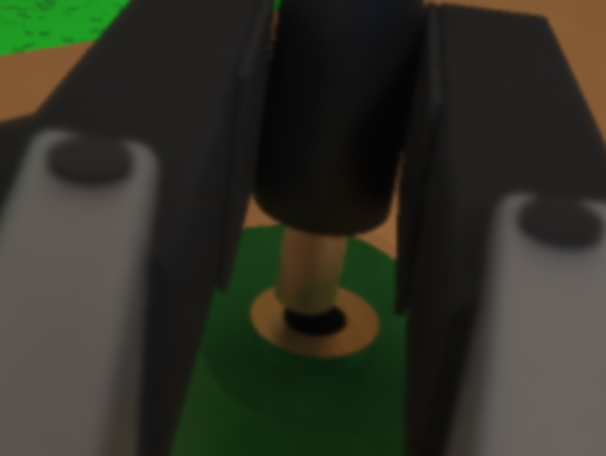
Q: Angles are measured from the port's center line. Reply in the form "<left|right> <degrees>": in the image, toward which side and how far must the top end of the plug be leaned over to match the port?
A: left 1.6

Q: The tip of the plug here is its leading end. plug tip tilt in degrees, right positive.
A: -1.6

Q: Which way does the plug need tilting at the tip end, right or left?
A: Right

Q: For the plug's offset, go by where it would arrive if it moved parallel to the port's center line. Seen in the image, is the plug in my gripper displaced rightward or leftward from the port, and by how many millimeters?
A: Leftward, 1.1 mm
